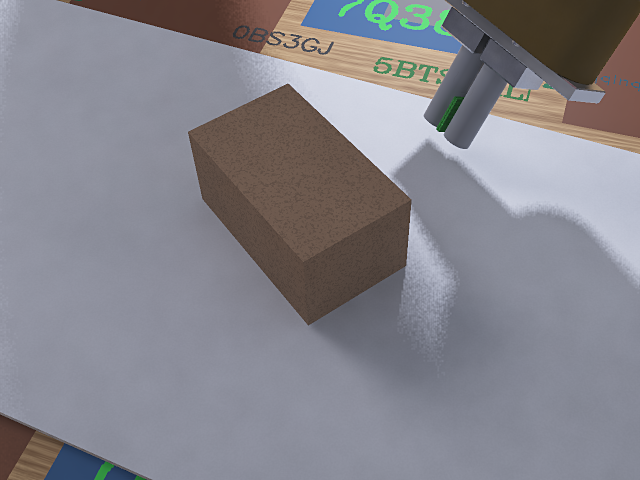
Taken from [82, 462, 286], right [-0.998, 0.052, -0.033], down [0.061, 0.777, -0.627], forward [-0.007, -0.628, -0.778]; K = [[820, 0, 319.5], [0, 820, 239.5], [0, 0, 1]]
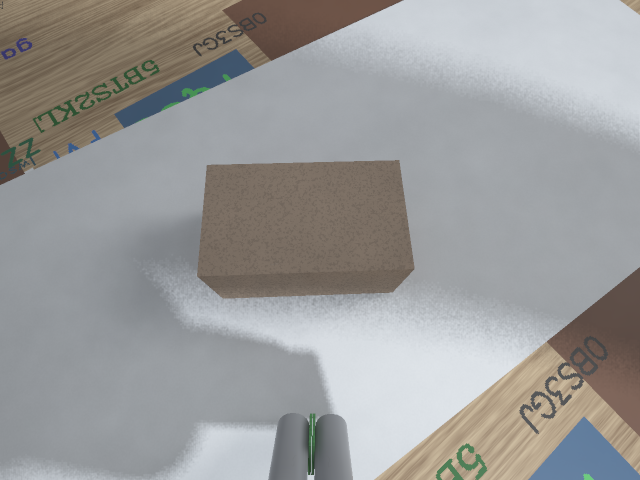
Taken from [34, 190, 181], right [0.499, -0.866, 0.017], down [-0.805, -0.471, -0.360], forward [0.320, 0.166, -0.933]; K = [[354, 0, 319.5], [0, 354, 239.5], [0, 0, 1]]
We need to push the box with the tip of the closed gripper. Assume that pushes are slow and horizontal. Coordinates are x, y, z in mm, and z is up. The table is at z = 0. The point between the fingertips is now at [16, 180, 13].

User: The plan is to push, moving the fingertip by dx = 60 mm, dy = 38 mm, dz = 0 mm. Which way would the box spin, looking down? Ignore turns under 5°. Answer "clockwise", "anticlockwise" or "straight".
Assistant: straight
